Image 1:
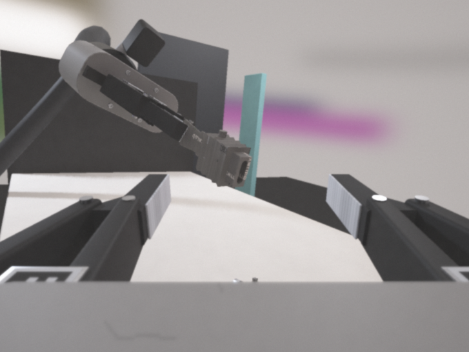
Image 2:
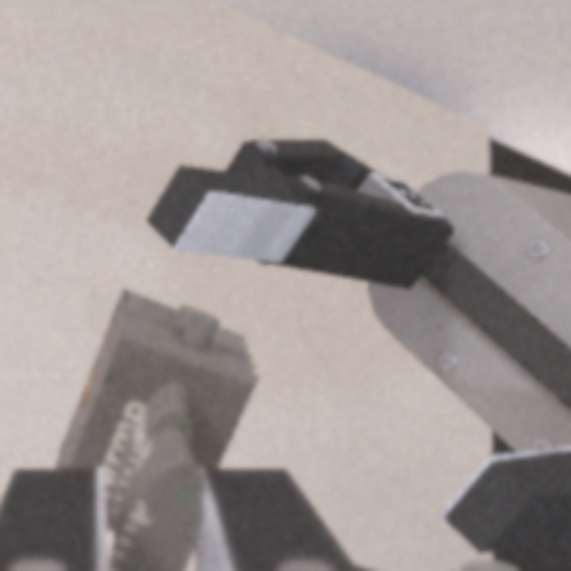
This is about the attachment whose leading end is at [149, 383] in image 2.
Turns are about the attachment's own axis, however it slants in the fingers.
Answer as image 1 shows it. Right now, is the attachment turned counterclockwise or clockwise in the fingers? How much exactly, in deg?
counterclockwise, 21°
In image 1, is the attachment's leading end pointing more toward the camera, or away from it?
toward
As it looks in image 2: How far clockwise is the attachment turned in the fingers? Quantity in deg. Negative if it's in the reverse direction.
21
